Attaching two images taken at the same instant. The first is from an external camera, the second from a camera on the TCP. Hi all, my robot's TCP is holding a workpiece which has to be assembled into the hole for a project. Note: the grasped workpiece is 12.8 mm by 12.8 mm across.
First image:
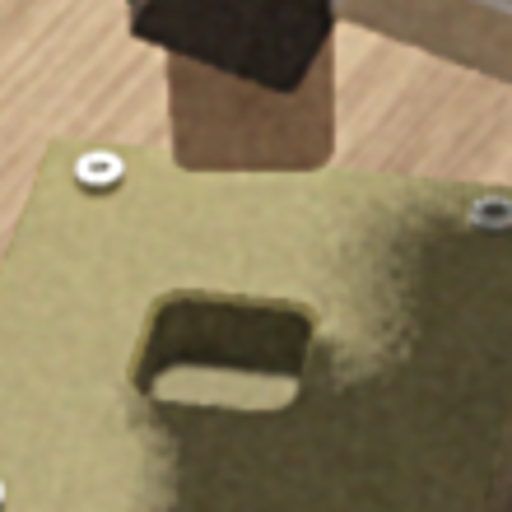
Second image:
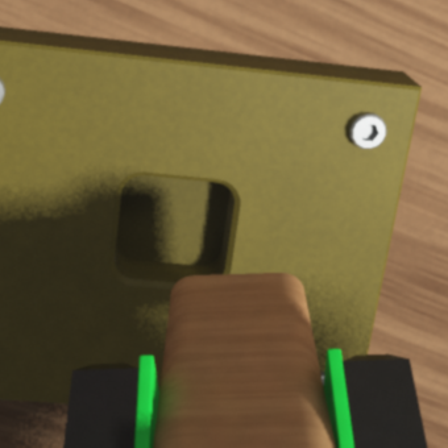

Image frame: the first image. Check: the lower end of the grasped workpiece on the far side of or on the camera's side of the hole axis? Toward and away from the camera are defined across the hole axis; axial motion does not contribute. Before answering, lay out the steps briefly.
The first image: leading end at (254, 119), hole at (223, 348)
The second image: leading end at (239, 334), hole at (174, 233)
Let g be the gap along the axis, d the offset away from the first image's camera, and s the offset to the right in the first image
s ≈ 3.0 mm
In the first image it looks 18.0 mm out along the axis: 0.78 g + 0.63 d = 18.0
In the second image it looks 5.7 mm across the axis (right is positive): 1.0 d + 0.06 s = 5.7
Solving: g = 18.6 mm, d = 5.5 mm
So: far side
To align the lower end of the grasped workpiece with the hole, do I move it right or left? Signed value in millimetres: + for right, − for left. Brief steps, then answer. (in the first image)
Leading end at (254, 119), hole at (223, 348)
Gap along the axis ≈ 18.6 mm
Pushed straight in, it lands at (259, 304)
Its miss has a component of 37.0 px right
Scale that way ≈ 12.28 px/mm
Offset = 37.0 / 12.28 = 3.0 mm
So: -3.0
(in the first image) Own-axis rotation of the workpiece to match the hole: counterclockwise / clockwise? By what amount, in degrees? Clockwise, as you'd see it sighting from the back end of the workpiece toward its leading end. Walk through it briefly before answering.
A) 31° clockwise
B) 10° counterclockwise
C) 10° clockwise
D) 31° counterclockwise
Across its leading end, its midline runs from (173, 119) to (334, 118)
Matched to the hole, that would run from (174, 110) to (333, 127)
So it's rolled about 10° counterclockwise
So: C
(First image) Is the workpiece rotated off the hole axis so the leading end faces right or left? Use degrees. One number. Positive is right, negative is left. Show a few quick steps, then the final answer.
Leading end at (254, 119)
10 mm back along its center line: (249, 20)
If it were straight, that would be at (251, 14)
The difference has a component of 1.8 px left
At about 12.86 px/mm, that's 1.8 / 12.86 = 0.1 mm
Its back end leans asin(0.1 / 10) = 1° that way, so its leading end points right
So: 1
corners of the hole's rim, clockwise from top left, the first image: (161, 289), (318, 307), (287, 408), (126, 390)
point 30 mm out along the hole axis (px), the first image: (213, 42)
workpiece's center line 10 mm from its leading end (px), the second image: (241, 394)
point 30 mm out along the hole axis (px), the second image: (182, 381)
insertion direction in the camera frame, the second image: [-0.06, -0.30, 0.95]
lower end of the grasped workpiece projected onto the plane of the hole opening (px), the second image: (224, 251)
